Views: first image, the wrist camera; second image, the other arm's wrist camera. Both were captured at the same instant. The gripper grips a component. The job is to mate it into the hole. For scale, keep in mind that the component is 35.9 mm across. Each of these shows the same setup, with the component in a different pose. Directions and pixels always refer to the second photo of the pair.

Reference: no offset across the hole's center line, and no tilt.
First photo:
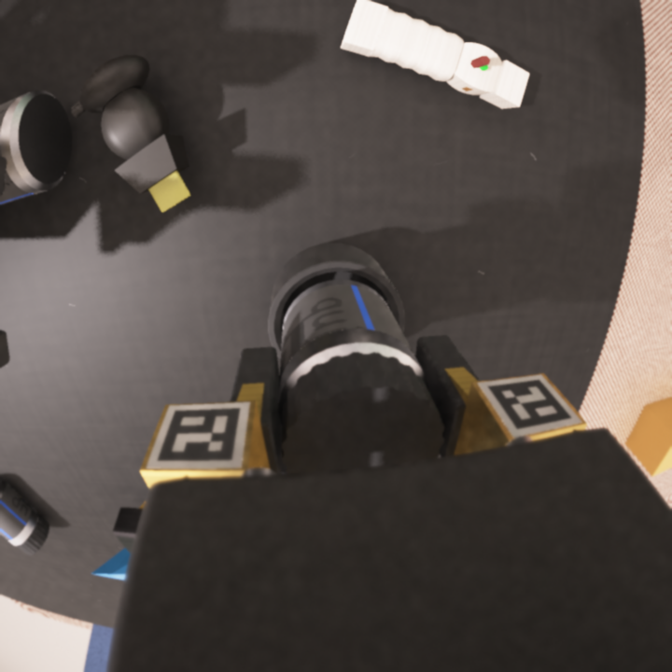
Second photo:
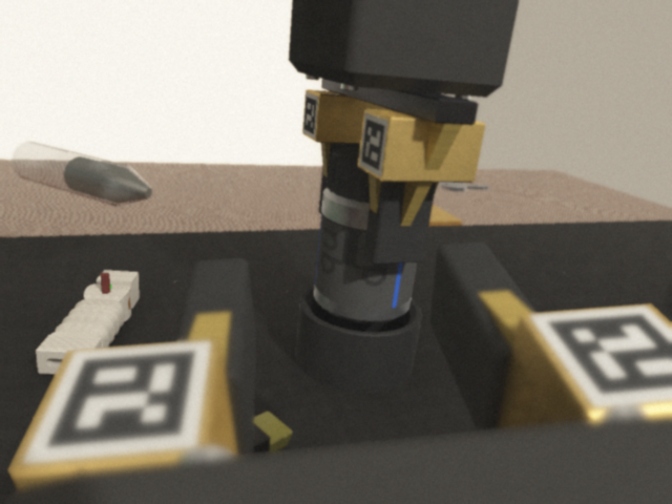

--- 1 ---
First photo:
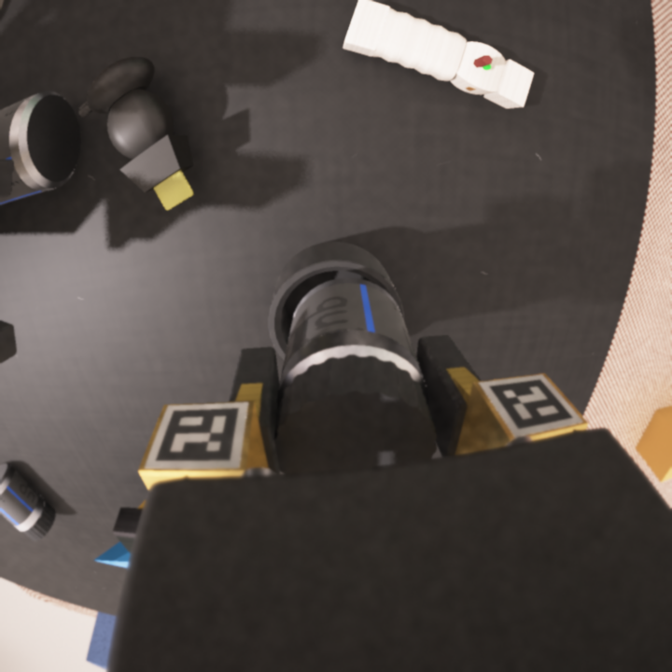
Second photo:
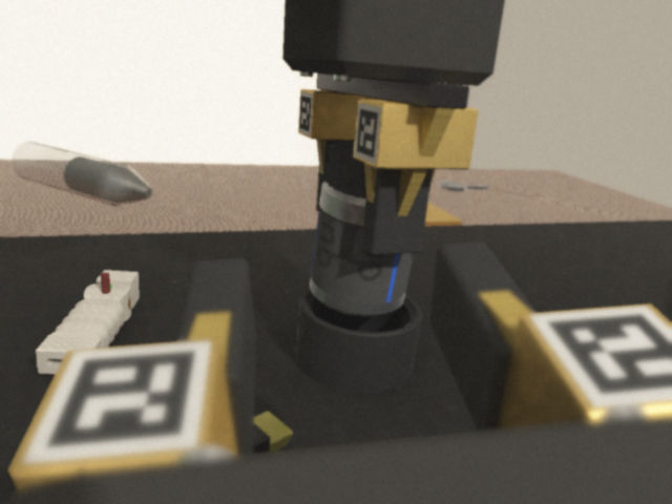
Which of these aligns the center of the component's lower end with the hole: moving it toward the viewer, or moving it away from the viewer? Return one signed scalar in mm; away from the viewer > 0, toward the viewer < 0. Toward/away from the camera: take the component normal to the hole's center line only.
-3
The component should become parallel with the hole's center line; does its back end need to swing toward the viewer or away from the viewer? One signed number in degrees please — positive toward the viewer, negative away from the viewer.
-2
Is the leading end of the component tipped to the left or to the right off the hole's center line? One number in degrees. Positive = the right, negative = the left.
-2
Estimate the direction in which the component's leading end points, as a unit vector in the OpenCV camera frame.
[-0.13, 0.91, 0.39]

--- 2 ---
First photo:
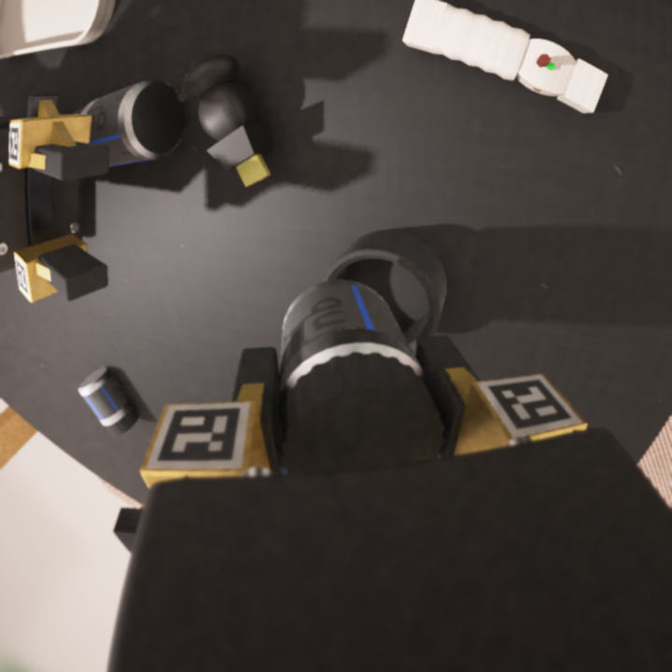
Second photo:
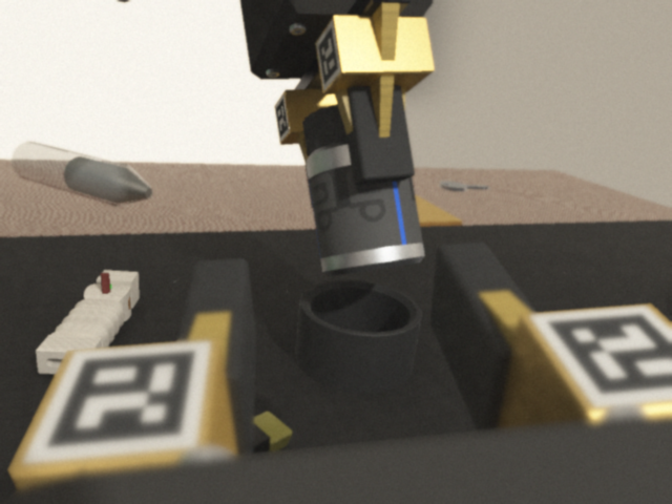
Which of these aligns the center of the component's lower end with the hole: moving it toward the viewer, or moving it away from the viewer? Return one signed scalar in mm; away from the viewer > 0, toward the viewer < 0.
8
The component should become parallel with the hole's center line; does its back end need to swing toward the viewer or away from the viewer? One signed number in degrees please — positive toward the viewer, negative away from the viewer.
22
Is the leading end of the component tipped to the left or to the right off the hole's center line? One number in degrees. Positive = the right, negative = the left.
16
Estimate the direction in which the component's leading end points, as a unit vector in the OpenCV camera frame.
[0.15, 0.99, -0.04]

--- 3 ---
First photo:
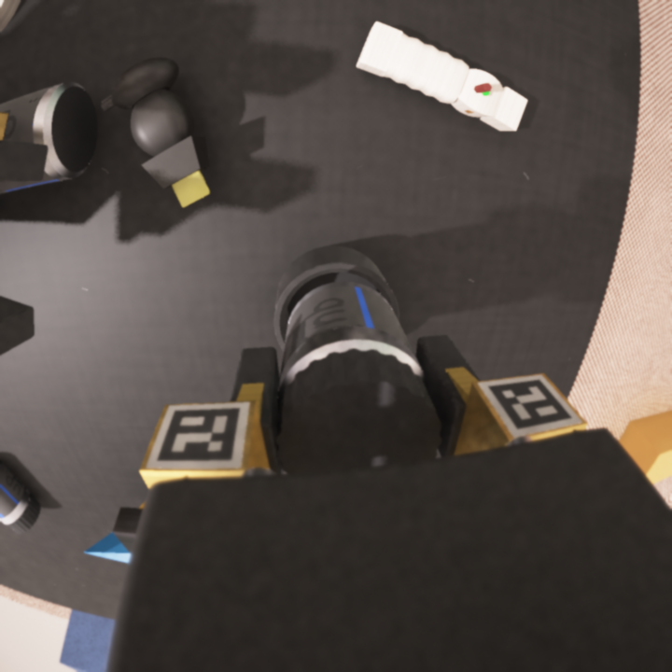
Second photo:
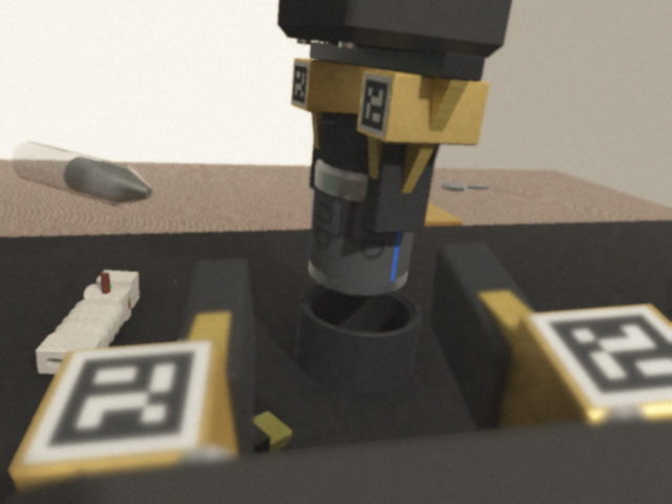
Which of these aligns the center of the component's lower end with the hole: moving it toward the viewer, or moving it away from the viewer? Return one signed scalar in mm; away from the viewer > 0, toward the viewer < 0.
1
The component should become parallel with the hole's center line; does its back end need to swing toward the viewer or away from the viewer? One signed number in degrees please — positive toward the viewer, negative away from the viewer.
-3
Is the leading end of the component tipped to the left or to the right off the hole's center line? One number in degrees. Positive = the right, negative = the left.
0
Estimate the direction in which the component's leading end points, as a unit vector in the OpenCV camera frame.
[-0.09, 0.91, 0.40]

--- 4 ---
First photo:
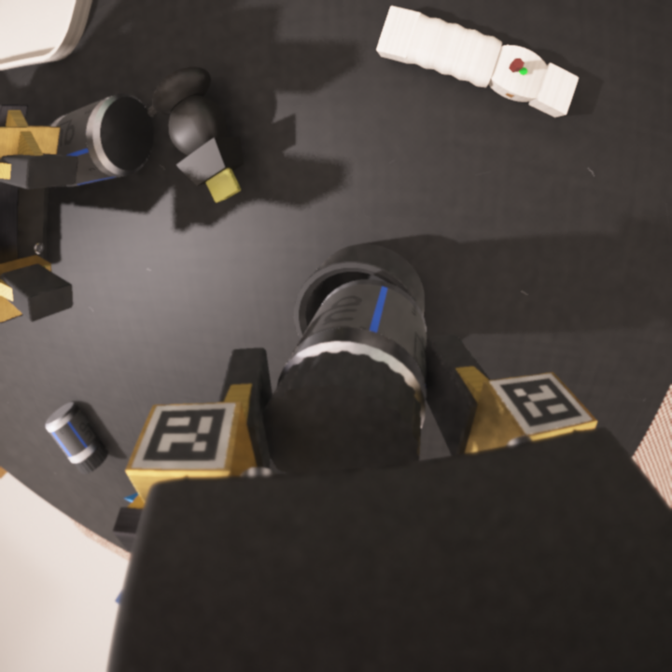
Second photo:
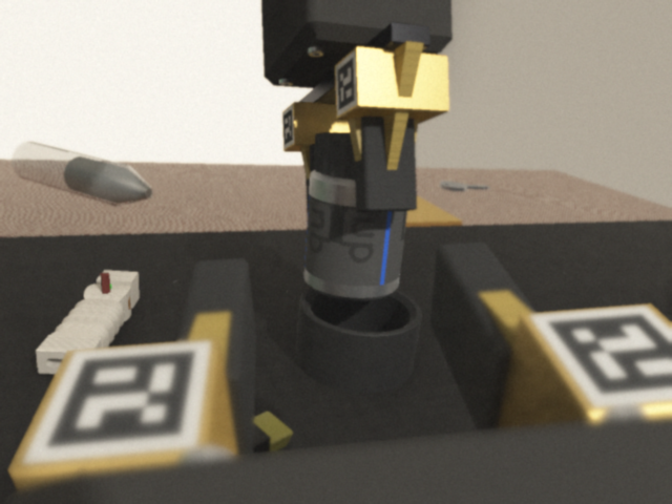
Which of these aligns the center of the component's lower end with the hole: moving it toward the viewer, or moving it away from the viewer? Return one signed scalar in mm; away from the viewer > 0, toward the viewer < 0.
-5
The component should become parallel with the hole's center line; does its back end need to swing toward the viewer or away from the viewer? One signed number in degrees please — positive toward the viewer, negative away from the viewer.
2
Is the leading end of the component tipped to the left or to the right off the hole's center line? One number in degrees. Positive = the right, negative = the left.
2
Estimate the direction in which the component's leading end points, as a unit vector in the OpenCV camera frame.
[-0.08, 0.95, 0.31]
